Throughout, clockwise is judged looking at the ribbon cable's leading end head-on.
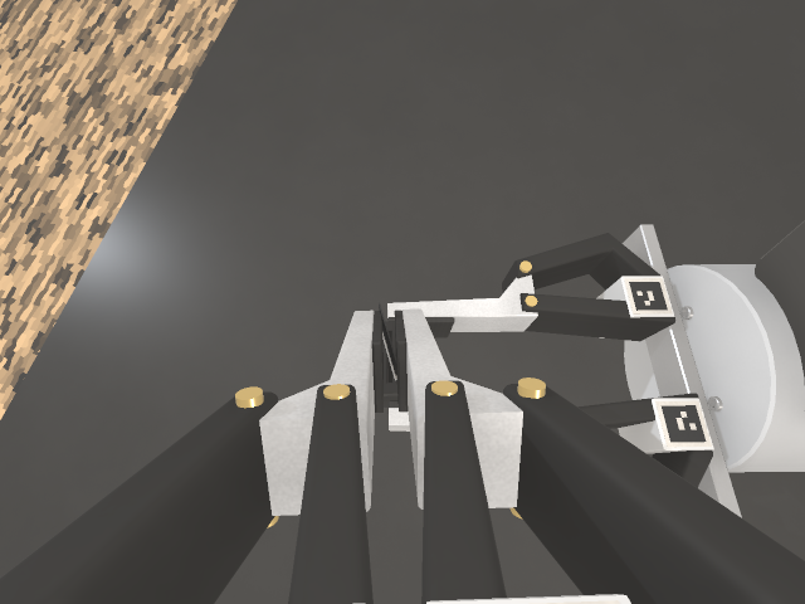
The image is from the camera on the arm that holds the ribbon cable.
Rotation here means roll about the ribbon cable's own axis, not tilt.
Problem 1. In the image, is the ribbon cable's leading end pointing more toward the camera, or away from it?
away
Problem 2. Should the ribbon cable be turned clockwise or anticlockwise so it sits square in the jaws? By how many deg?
anticlockwise, 14°
